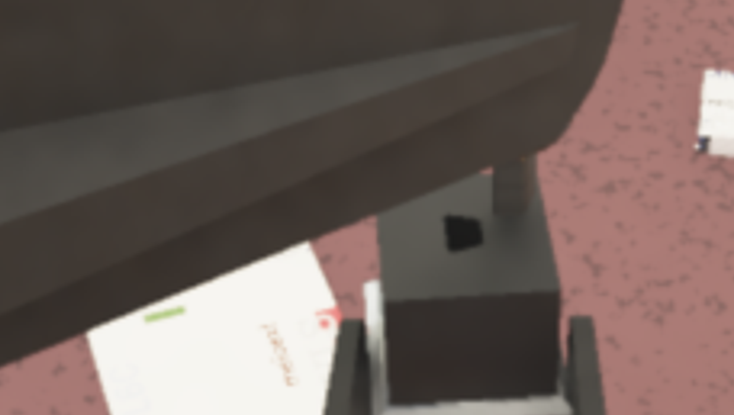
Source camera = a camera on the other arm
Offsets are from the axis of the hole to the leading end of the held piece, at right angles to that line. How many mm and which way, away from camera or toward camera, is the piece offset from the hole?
4.4 mm away from the camera.
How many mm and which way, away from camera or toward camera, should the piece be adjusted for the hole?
4.4 mm toward the camera.
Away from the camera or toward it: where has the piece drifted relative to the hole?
Away from it
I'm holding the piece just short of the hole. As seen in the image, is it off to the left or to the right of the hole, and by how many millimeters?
To the right, 4.9 mm
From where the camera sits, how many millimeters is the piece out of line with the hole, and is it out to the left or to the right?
4.9 mm, to the right
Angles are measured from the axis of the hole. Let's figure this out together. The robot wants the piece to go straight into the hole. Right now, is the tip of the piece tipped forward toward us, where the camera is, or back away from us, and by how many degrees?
Back away from us, 11 degrees.
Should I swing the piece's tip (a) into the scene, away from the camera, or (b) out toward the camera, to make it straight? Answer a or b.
b
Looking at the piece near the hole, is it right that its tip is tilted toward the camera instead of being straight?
No
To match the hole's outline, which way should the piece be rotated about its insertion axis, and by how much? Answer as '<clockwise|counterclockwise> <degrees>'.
counterclockwise 26
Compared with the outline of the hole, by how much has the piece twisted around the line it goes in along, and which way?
Clockwise, 26°.
